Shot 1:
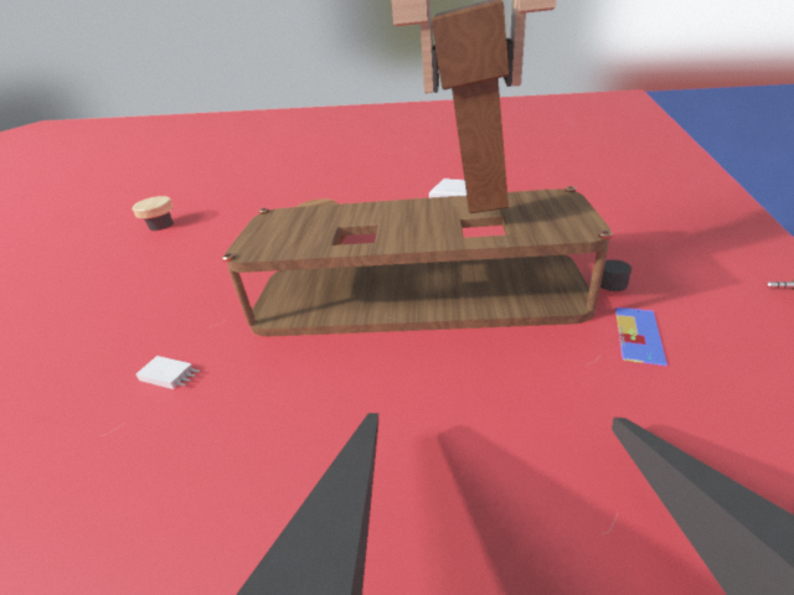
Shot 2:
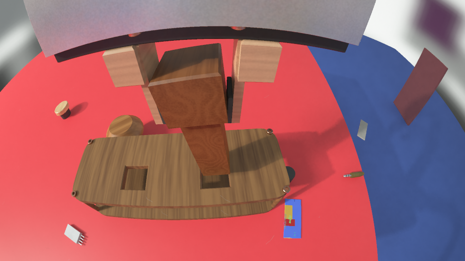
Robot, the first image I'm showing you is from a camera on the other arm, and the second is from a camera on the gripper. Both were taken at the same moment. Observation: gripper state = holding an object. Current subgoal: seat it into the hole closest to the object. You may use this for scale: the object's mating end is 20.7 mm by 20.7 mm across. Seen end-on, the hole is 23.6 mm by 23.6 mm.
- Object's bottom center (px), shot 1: (487, 203)
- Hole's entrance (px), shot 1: (483, 225)
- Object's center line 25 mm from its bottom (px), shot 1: (482, 158)
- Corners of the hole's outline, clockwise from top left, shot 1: (460, 218), (502, 215), (509, 233), (463, 236)
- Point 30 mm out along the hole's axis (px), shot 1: (484, 172)
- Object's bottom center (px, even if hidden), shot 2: (216, 164)
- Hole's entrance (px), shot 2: (214, 174)
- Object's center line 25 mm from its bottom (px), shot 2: (211, 146)
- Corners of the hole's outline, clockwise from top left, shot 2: (200, 163), (227, 161), (230, 186), (201, 188)
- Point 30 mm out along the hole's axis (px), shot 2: (213, 155)
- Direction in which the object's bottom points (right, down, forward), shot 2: [0.08, 0.62, 0.78]
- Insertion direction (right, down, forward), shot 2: [-0.05, 0.64, 0.76]
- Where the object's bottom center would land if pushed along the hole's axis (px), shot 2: (217, 170)
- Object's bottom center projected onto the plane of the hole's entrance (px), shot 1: (487, 222)
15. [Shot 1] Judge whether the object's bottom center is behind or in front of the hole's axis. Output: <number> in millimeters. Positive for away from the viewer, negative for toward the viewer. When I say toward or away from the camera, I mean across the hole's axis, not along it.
4.1
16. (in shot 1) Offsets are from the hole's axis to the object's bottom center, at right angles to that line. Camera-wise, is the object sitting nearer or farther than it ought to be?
farther
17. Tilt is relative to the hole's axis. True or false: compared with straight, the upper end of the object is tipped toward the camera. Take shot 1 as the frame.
True
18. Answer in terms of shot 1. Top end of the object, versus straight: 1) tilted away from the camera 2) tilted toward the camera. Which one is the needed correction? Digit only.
1
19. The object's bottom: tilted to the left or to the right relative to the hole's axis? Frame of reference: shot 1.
Right
